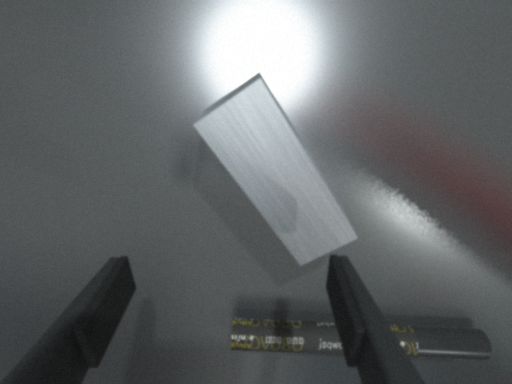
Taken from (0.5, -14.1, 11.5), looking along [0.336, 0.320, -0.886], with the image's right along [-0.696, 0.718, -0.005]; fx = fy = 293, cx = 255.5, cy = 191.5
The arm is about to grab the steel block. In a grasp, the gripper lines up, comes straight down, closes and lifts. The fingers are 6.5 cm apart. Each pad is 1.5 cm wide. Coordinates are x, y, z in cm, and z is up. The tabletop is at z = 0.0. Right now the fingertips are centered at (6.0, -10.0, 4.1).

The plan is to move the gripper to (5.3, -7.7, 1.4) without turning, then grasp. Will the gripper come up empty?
Yes
